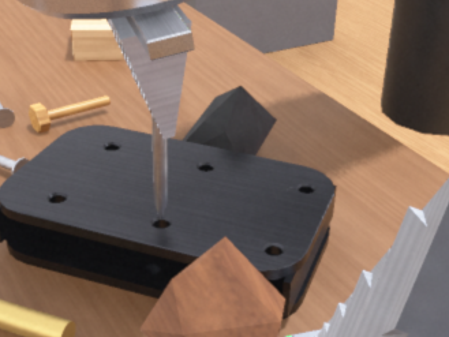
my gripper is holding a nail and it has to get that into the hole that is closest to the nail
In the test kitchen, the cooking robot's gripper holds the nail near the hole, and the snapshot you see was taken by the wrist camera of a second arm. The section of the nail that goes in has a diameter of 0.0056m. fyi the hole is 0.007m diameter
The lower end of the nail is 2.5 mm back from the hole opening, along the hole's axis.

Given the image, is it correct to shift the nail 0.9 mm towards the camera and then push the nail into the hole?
Not yet. That move goes the wrong way. Move the nail 0.9 mm away from the camera. Then guide it straight in.
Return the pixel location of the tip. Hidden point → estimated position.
(160, 218)
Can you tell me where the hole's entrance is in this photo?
(161, 222)
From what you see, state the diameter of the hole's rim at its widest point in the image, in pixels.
17
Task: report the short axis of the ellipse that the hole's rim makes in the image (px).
10
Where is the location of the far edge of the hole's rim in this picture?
(161, 217)
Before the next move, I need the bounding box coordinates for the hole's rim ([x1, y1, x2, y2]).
[153, 217, 169, 227]
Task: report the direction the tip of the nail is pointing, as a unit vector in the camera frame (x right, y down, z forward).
[-0.07, 0.82, 0.57]
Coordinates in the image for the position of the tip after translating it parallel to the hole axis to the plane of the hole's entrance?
(161, 223)
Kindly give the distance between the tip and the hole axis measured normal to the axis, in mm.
1.0
